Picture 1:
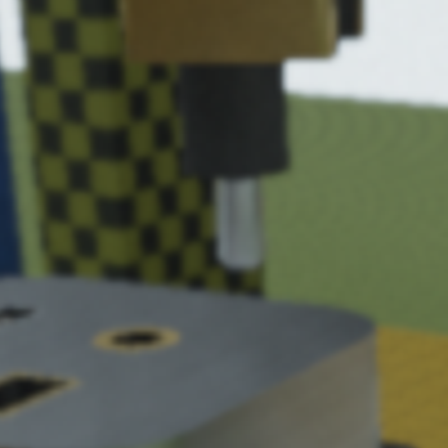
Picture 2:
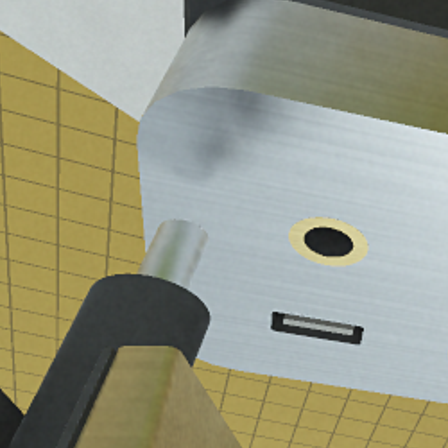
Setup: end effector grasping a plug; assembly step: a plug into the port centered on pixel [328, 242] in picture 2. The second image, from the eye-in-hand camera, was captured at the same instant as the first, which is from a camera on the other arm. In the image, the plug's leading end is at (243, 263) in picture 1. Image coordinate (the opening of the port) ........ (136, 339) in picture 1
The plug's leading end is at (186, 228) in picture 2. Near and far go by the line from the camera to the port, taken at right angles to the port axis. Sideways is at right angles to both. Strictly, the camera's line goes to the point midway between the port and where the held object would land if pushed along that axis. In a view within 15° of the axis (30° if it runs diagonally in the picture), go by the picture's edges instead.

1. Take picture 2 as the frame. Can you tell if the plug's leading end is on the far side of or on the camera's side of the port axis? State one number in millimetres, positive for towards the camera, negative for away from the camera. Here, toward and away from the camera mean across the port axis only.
2.9
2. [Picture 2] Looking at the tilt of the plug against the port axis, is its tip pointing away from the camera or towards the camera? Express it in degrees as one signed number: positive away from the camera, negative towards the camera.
0
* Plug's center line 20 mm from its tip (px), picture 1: (232, 89)
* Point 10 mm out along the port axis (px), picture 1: (128, 252)
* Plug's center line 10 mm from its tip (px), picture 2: (153, 300)
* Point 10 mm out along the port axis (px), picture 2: (308, 307)
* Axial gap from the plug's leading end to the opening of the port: 6.0 mm
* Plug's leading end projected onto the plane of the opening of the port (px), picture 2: (203, 189)
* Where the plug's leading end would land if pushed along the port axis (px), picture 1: (246, 313)
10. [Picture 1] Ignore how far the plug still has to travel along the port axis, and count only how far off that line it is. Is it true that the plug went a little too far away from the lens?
Yes
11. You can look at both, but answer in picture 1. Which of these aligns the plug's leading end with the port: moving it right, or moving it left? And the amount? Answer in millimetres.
Left, 13.0 mm
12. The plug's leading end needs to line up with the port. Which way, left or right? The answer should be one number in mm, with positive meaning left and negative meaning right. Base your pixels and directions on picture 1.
13.0
